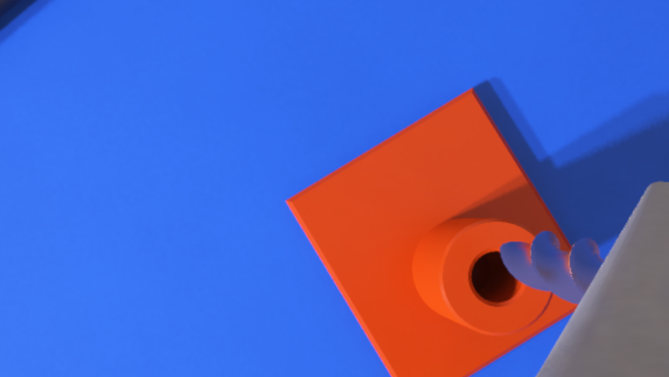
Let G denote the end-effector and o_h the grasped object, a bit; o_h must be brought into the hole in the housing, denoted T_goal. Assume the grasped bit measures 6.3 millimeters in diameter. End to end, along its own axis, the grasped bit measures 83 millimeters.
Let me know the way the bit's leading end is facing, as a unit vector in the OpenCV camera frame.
[0.01, 0.07, 1.00]
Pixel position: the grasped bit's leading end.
(526, 255)
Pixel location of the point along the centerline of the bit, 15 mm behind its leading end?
(559, 264)
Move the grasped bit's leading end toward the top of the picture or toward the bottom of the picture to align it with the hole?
down
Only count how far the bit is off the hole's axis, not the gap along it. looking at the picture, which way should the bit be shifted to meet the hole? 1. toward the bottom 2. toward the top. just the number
1
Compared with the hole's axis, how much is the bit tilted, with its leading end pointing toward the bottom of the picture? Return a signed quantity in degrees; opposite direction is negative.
-1.7
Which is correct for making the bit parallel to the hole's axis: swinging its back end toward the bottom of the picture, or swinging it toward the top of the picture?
up
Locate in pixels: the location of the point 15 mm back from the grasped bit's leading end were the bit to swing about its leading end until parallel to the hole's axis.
(560, 260)
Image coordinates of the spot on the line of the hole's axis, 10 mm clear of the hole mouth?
(514, 280)
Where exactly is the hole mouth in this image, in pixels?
(497, 277)
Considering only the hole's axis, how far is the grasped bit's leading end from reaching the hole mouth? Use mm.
Unclear from nearly end-on: roughly 8 to 26 mm. A look from the side would help.
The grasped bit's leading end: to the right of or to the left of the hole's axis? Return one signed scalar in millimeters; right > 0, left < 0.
-0.8
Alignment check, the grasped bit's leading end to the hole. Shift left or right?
right
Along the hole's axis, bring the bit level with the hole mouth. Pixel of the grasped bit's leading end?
(491, 251)
